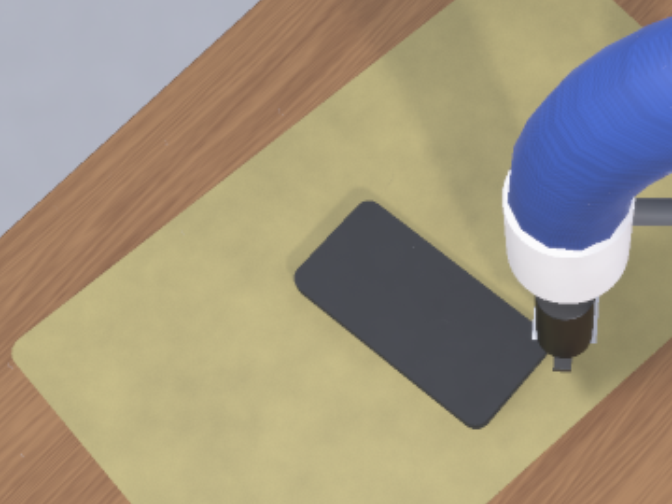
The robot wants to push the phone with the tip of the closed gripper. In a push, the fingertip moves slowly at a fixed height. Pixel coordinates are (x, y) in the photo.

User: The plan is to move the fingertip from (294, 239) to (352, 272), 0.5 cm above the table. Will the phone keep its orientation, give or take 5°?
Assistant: Yes.
